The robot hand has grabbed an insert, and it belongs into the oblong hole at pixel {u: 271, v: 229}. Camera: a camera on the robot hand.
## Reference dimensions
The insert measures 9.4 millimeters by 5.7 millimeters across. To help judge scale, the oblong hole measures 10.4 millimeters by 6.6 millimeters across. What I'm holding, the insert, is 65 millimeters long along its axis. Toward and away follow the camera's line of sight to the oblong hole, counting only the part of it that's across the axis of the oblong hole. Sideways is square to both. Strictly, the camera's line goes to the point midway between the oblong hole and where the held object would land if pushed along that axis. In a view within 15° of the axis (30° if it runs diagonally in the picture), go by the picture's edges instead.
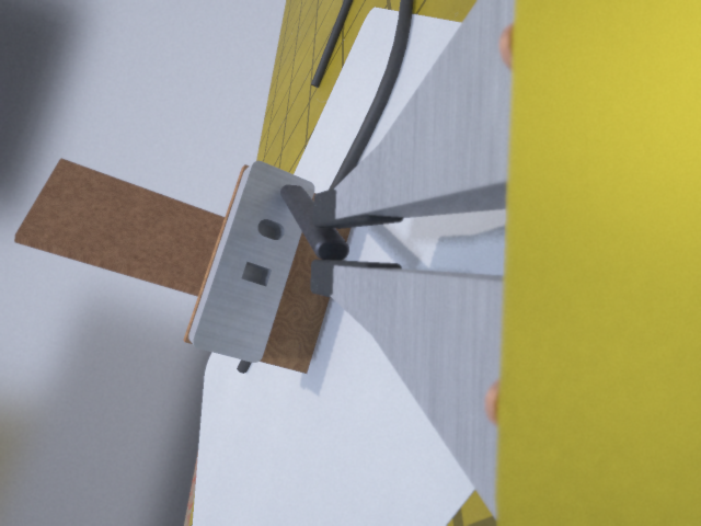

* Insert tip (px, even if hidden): (292, 192)
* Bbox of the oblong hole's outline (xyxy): [257, 219, 284, 240]
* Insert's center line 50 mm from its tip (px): (320, 233)
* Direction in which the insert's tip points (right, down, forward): [-0.27, -0.36, 0.89]
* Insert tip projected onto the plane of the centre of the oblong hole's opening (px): (290, 193)
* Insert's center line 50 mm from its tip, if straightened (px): (343, 167)
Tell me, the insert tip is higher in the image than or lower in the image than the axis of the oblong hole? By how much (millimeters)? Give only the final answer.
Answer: Higher, 9.9 mm
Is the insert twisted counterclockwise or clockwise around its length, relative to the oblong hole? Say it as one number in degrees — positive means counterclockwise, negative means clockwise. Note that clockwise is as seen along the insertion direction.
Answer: 17
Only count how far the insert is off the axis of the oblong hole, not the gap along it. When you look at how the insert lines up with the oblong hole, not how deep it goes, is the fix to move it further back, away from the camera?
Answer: No
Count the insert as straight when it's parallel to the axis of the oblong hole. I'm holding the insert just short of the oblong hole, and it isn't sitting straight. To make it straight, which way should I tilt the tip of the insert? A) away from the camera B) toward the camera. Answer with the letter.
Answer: B
